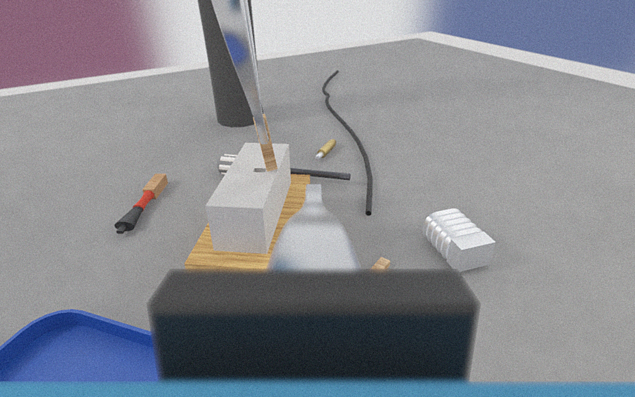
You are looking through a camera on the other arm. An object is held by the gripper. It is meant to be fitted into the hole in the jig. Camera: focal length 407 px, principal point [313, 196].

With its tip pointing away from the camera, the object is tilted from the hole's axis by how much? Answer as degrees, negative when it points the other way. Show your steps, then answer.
If it were straight, the object would be seen about 63° from end-on
It's seen about 54° from end-on
Its tail end leans 63 - 54 = 9° nearer to the camera, so its tip points further from the camera
Answer: +9

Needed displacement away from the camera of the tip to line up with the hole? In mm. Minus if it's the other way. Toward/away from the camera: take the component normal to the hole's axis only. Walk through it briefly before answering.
Tip at [271, 168], hole at [259, 170]
Gap along the axis ≈ 1.7 mm
Pushed straight in, it lands at [271, 170]
Its miss has a component of 1.3 px nearer to the camera
Scale that way ≈ 0.65 px/mm
Offset = 1.3 / 0.65 = 2.0 mm
Answer: +2.0

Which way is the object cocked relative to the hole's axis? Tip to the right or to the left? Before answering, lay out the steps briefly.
Tip at [271, 168]
20 mm back along its center line: [266, 144]
If it were straight, that would be at [269, 142]
The difference has a component of 3.8 px to the left
At about 1.48 px/mm, that's 3.8 / 1.48 = 2.6 mm
Its tail end leans asin(2.6 / 20) = 7° that way, so its tip points to the right
Answer: right
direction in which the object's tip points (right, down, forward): [0.12, 0.75, 0.65]
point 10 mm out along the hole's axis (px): [258, 157]
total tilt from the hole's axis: 11°
